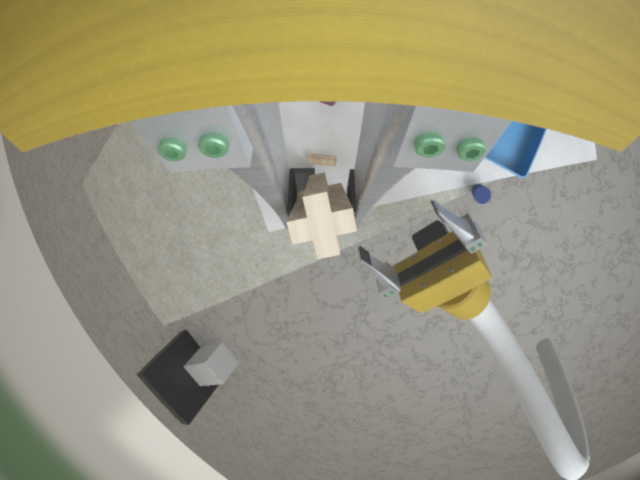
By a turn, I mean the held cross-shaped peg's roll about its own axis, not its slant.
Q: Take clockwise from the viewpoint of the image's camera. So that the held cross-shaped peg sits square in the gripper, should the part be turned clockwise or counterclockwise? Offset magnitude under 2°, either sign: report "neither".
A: clockwise
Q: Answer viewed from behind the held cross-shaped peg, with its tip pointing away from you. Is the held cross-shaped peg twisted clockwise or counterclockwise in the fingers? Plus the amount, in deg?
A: 12° counterclockwise
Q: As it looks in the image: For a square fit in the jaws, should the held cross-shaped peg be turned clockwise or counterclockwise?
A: clockwise
